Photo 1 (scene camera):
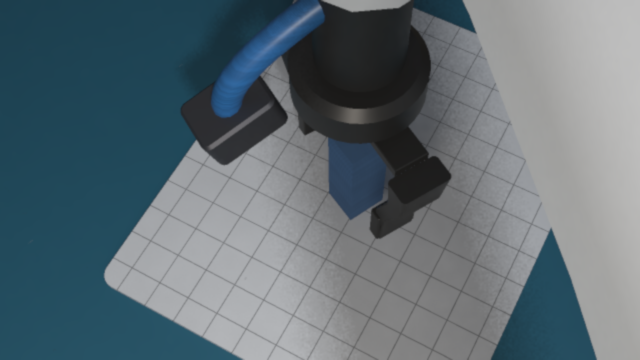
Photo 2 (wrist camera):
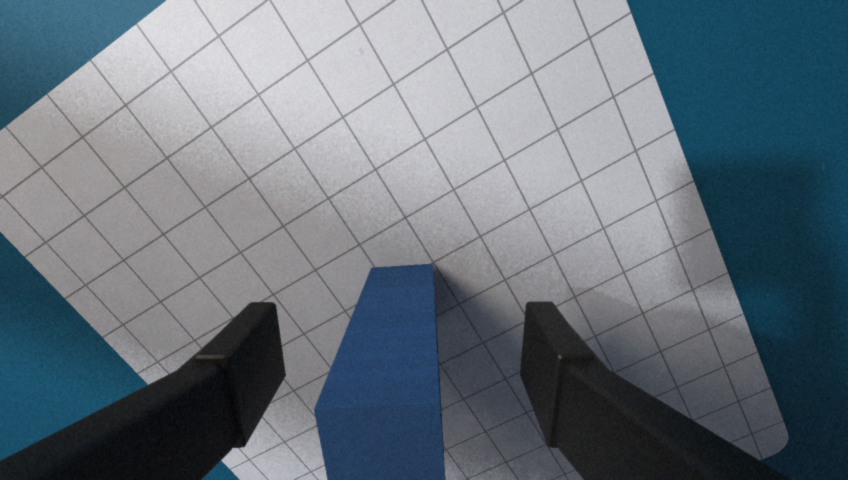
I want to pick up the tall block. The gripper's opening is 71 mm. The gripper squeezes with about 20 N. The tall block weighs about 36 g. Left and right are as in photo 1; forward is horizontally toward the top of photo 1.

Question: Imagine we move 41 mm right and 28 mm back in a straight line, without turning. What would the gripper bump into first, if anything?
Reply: The tall block
